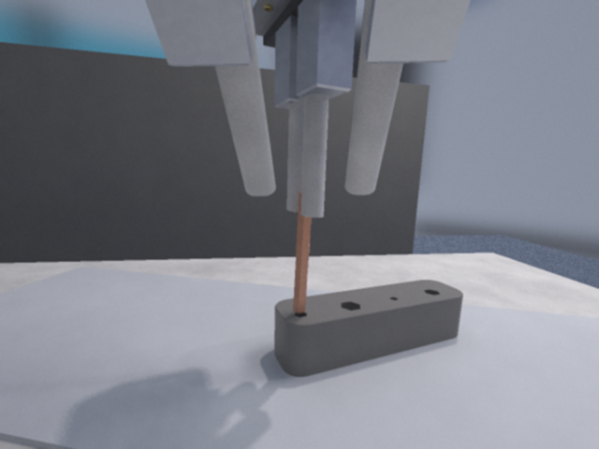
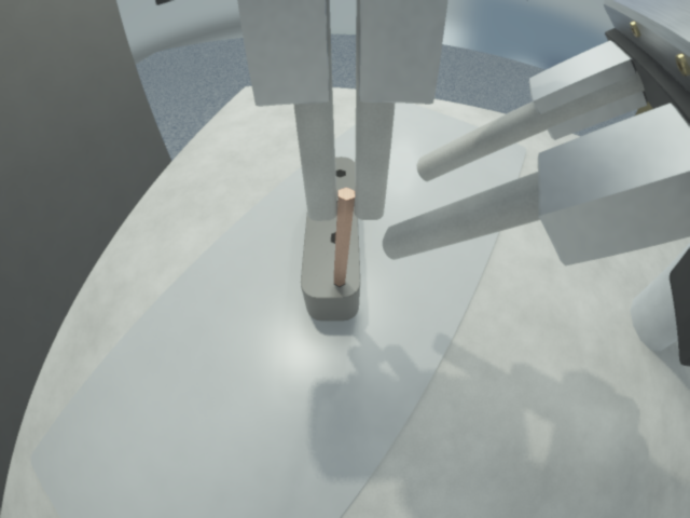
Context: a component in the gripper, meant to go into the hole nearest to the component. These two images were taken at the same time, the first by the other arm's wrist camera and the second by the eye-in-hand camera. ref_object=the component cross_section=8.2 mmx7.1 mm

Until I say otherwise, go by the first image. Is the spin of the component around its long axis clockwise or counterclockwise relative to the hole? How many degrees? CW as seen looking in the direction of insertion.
0°
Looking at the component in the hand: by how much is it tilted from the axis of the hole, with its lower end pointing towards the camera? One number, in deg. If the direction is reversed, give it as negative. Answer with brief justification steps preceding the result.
If it were straight, the component would be seen about 65° from end-on
It's seen about 61° from end-on
Its tail end leans 65 - 61 = 4° closer to the camera, so its lower end points farther from the camera
Answer: -4
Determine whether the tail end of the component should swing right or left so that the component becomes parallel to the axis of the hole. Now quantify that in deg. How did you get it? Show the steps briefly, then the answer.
Lower end at (299, 310)
50 mm back along its center line: (303, 229)
If it were straight, that would be at (301, 228)
The difference has a component of 2.1 px right
At about 1.76 px/mm, that's 2.1 / 1.76 = 1.2 mm
Its tail end leans asin(1.2 / 50) = 1° that way, so its lower end points left
Answer: 1° left
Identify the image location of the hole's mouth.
(300, 314)
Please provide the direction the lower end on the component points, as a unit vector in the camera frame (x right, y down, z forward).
[-0.06, 0.97, 0.25]
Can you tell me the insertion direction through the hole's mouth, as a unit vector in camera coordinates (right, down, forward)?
[-0.04, 0.98, 0.19]
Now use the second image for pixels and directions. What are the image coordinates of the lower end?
(339, 280)
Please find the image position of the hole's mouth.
(339, 281)
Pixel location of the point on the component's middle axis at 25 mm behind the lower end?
(341, 256)
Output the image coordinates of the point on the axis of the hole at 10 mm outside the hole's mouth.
(339, 272)
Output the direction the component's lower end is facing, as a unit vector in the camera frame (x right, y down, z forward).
[-0.06, 0.59, 0.80]
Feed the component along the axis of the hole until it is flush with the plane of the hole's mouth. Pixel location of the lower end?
(339, 283)
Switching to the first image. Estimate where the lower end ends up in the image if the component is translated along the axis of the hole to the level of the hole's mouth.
(299, 314)
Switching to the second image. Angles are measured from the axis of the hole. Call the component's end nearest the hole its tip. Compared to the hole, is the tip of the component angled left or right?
Left.
